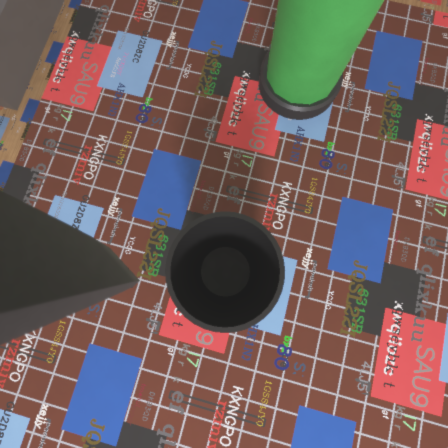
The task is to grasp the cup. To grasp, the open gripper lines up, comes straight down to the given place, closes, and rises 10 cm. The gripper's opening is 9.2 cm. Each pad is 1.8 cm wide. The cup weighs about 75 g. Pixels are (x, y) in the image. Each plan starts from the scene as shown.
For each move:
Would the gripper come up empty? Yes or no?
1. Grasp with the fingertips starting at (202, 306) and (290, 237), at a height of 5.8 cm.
Yes
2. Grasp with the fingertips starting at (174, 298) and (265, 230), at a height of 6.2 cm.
No
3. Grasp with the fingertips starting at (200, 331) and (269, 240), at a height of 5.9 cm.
No
